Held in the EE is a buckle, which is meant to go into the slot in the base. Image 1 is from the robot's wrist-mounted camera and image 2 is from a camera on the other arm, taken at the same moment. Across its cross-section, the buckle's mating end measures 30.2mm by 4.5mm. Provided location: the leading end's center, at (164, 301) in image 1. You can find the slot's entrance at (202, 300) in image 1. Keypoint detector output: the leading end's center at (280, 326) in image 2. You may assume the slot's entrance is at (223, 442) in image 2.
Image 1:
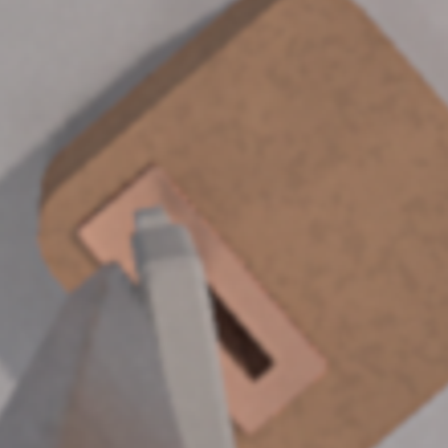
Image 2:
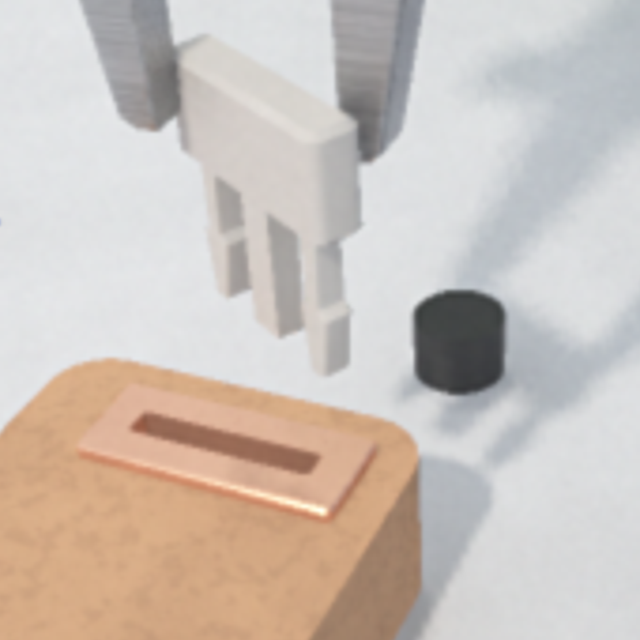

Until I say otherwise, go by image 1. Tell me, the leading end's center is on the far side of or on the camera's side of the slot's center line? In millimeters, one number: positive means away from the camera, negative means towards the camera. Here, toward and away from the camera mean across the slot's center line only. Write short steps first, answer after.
Image 1: leading end at (164, 301), slot at (202, 300)
Image 2: leading end at (280, 326), slot at (223, 442)
Let g be the gap along the axis, d the offset away from image 1's camera, and s the offset to the right in image 1
s ≈ -5.6 mm
In image 1 it looks -1.4 mm out along the axis: 0.34 g + 0.94 d + 0.04 s = -1.4
In image 2 it looks 14.8 mm out along the axis: 0.78 g + 0.52 d - 0.34 s = 14.8
Solving: g = 22.9 mm, d = -9.5 mm
=> -9.5
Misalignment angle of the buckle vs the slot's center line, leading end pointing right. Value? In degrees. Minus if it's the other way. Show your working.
Leading end at (164, 301)
30 mm back along its center line: (188, 387)
If it were straight, that would be at (186, 389)
The difference has a component of 2.8 px right
At about 8.43 px/mm, that's 2.8 / 8.43 = 0.3 mm
Its tail end leans asin(0.3 / 30) = 1° that way, so its leading end points left
=> -1
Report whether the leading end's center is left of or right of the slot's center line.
left
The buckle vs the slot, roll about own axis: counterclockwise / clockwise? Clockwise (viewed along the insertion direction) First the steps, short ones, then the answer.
Across its leading end, its midline runs from (148, 304) to (179, 299)
Matched to the slot, that would run from (152, 311) to (176, 291)
So it's rolled about 31° clockwise
=> clockwise
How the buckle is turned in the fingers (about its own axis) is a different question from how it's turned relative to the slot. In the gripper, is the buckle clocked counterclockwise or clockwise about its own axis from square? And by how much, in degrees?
clockwise, 31°
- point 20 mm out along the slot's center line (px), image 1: (218, 348)
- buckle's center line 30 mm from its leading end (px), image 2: (261, 130)
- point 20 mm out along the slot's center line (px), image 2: (208, 333)
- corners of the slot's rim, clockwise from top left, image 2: (144, 410), (324, 454), (309, 476), (127, 430)
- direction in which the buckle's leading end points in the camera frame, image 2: [0.11, 0.76, 0.64]
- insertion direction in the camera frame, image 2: [0.10, 0.77, 0.63]
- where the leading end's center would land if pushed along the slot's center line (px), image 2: (292, 454)
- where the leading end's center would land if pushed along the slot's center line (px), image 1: (151, 252)
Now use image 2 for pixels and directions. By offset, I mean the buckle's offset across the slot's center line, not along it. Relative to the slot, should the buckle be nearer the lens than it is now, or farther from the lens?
Farther
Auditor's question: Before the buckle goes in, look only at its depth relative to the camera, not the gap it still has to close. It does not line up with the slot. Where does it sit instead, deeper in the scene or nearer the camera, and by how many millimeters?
Nearer the camera, 4.7 mm
